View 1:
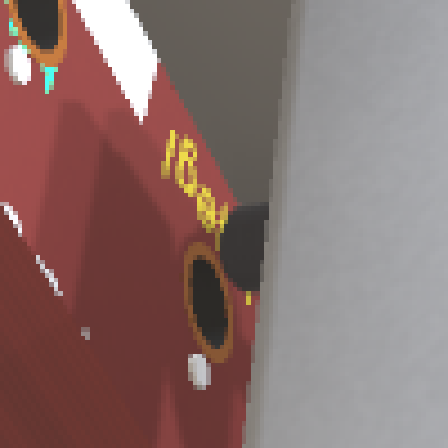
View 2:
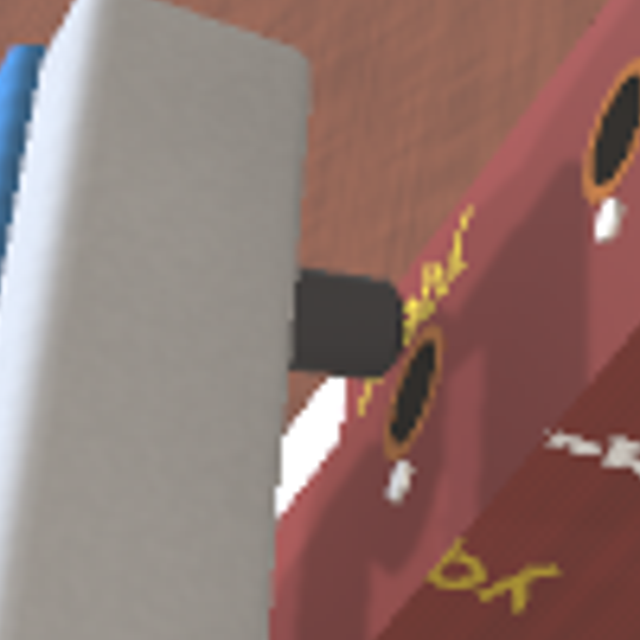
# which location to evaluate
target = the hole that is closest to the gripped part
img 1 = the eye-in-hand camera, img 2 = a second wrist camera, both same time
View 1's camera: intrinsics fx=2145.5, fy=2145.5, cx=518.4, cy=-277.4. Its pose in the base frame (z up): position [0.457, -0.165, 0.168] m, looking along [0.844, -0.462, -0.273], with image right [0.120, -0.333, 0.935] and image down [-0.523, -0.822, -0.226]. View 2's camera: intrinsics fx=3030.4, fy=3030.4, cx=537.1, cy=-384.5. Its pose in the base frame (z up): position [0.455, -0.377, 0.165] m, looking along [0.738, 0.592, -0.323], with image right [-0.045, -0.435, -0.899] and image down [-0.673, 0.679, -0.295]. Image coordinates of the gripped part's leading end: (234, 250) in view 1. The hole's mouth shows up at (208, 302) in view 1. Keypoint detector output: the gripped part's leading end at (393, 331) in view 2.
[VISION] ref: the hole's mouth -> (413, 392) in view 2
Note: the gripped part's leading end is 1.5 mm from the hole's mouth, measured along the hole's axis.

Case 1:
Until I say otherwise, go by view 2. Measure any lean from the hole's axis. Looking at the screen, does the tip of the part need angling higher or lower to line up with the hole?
Lower

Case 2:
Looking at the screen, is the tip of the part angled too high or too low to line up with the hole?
Too high

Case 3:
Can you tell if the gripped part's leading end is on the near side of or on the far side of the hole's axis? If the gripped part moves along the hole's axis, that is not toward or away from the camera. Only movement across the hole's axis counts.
Far side

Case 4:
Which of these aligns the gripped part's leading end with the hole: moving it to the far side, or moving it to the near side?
Near side

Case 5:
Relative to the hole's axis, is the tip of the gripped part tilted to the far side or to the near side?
Far side

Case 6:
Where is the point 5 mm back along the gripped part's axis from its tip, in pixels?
(307, 320)

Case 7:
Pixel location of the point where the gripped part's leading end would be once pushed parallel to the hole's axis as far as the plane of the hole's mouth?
(417, 340)

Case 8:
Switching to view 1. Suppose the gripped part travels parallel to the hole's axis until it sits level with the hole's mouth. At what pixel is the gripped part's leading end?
(213, 256)

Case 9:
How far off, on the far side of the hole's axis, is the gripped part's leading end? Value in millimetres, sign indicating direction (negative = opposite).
2.6

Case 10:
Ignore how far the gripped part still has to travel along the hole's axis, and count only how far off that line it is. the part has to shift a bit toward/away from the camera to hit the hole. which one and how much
toward, 2.6 mm

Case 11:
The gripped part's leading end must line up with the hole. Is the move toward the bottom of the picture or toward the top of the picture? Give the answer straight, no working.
Down

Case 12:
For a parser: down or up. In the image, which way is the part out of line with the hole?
up
